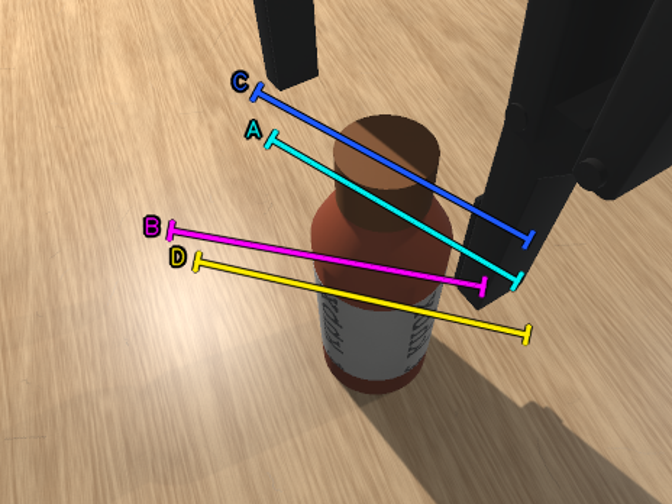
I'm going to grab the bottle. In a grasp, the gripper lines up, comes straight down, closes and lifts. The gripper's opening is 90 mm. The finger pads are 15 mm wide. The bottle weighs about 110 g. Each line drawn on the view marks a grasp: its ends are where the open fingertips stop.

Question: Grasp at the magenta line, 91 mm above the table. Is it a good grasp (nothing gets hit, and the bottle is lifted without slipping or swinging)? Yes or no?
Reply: No
